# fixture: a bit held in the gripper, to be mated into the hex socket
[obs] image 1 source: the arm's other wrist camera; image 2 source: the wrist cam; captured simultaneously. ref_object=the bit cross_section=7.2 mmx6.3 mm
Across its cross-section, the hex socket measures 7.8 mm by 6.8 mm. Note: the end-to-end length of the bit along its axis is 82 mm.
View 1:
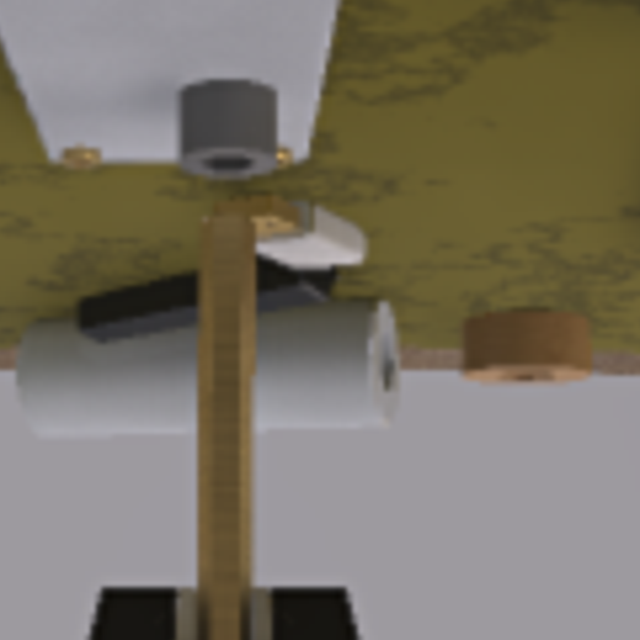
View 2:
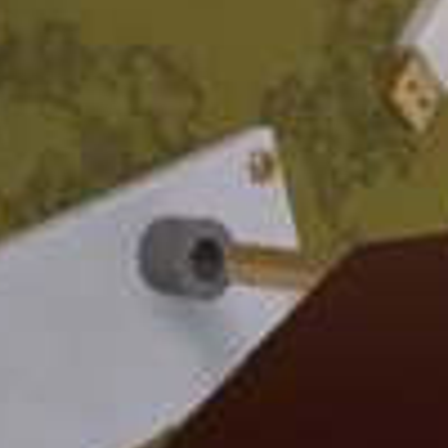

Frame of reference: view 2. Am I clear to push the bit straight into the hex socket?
Yes. It's lined up and straight, so push it straight in.
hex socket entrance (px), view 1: (227, 163)
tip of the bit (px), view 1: (227, 218)
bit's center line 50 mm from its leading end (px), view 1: (224, 599)
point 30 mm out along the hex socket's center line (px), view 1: (228, 385)
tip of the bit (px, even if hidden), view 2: (239, 263)
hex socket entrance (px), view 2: (207, 259)
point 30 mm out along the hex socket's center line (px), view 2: (347, 275)
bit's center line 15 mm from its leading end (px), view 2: (309, 272)
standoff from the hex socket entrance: 7.6 mm
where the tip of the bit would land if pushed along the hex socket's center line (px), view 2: (207, 260)
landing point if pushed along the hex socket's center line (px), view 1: (227, 163)
